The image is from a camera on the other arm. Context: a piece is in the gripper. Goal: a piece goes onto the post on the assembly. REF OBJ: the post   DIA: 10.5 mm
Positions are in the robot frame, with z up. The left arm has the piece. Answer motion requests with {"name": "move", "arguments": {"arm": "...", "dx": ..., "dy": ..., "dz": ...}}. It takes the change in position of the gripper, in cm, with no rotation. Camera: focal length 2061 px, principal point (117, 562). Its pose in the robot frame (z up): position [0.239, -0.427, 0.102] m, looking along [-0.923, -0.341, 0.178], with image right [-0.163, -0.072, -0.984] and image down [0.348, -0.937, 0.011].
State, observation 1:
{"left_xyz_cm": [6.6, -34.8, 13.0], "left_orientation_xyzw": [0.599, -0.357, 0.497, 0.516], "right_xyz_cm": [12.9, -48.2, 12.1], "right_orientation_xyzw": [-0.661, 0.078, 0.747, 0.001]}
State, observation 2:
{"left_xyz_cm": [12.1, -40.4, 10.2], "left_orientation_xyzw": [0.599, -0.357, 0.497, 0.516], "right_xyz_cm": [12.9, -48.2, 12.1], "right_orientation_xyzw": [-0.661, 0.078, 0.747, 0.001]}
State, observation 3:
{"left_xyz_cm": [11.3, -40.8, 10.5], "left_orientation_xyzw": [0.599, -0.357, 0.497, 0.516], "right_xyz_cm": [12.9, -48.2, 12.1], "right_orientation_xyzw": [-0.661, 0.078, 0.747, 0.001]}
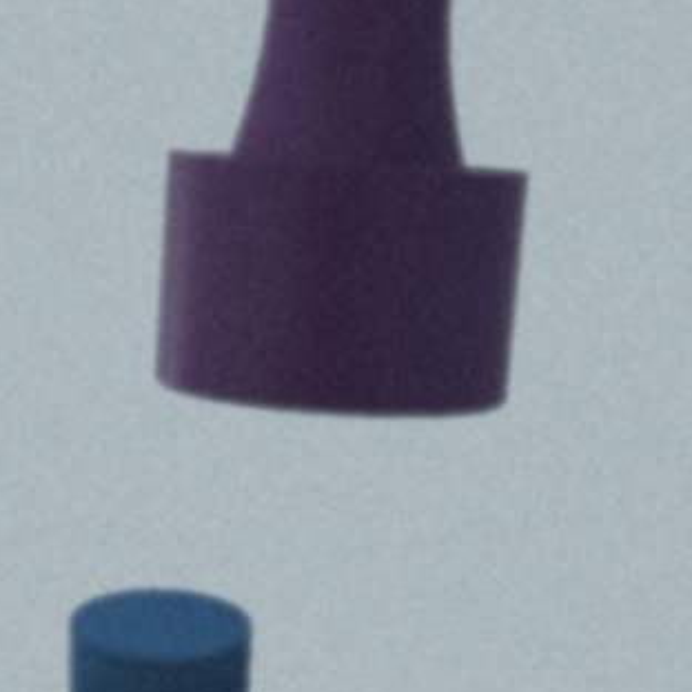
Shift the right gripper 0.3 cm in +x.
{"name": "move", "arguments": {"arm": "right", "dx": 0.3, "dy": 0.0, "dz": 0.0}}
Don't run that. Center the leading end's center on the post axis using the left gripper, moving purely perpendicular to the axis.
{"name": "move", "arguments": {"arm": "left", "dx": 0.9, "dy": 0.1, "dz": 0.8}}
